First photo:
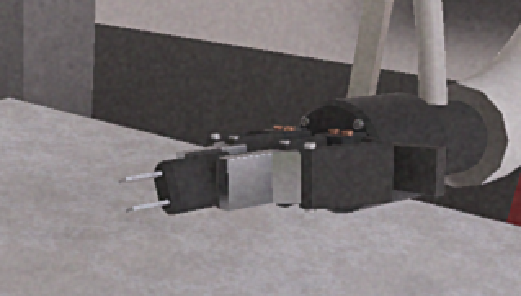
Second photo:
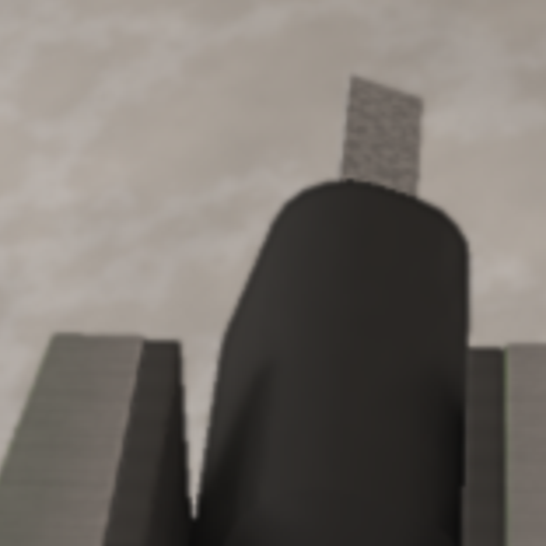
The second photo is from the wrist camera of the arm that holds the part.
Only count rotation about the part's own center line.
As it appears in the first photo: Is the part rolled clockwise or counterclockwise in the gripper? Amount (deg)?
Counterclockwise, 20°
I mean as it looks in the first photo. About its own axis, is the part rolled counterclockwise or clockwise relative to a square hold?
Counterclockwise
